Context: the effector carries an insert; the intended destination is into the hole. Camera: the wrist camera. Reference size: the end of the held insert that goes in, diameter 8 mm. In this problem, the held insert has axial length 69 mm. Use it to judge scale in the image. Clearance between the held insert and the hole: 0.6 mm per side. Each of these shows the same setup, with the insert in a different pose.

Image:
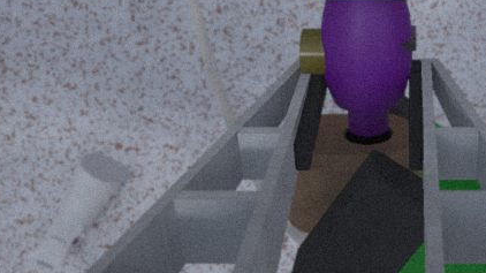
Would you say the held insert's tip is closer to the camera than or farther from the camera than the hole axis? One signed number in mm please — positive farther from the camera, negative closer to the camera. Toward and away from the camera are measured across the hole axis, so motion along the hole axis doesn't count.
0.0

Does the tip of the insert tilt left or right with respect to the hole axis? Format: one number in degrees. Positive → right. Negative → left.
0

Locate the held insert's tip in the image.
[368, 127]

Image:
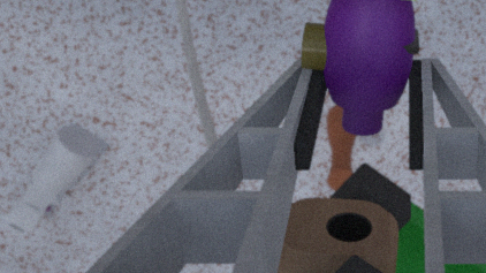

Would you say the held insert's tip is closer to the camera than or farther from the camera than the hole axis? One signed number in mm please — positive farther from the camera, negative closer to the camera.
-2.1

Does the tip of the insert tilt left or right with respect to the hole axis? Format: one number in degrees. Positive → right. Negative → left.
0

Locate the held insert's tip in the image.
[362, 127]

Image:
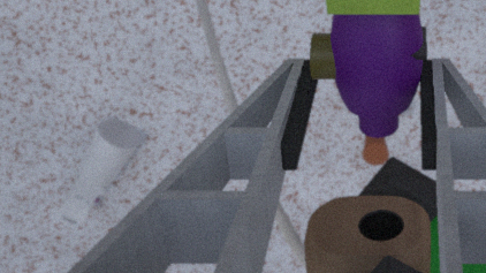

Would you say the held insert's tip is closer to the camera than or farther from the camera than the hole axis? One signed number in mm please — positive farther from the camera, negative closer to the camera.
0.0

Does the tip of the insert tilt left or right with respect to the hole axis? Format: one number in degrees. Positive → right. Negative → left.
0

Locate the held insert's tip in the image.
[378, 126]

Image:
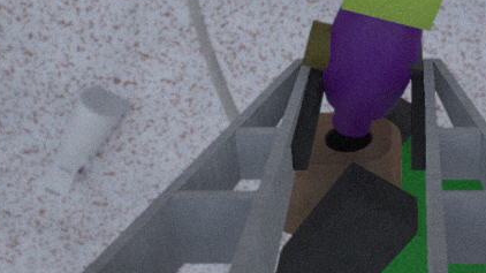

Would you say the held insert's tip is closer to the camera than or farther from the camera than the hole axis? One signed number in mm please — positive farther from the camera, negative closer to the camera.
-0.2

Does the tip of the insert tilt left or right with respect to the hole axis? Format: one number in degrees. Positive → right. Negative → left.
-16

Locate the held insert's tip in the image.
[350, 125]

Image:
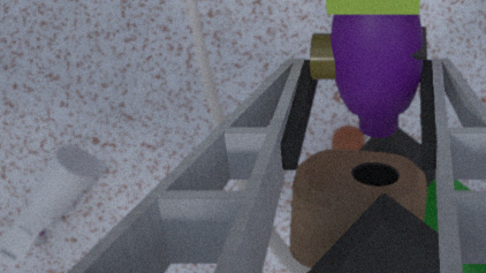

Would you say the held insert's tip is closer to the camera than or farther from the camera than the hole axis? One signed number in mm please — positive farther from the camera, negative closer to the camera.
0.5

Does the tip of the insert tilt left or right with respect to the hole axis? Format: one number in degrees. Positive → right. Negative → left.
5

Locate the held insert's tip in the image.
[378, 126]

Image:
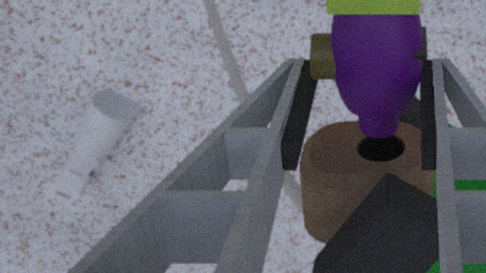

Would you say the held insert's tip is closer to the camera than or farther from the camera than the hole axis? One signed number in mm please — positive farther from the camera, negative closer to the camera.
0.0

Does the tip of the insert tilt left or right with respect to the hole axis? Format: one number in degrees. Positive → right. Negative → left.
0

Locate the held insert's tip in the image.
[378, 126]

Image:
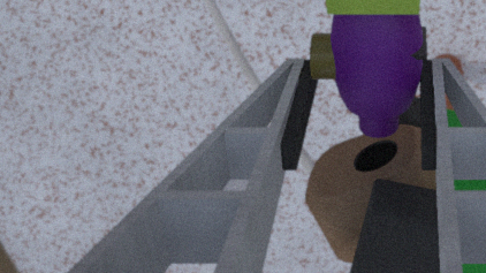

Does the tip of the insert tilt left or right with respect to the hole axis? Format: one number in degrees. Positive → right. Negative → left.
-20

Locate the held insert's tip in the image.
[378, 126]

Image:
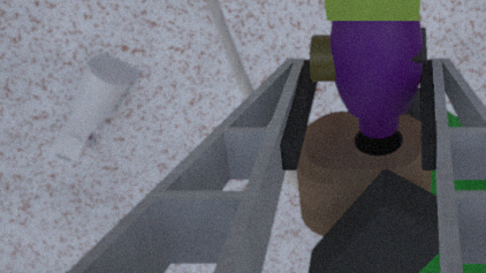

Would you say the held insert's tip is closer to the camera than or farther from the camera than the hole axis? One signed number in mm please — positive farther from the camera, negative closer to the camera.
1.5

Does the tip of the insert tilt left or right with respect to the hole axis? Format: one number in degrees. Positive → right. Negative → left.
0

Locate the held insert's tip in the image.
[378, 126]
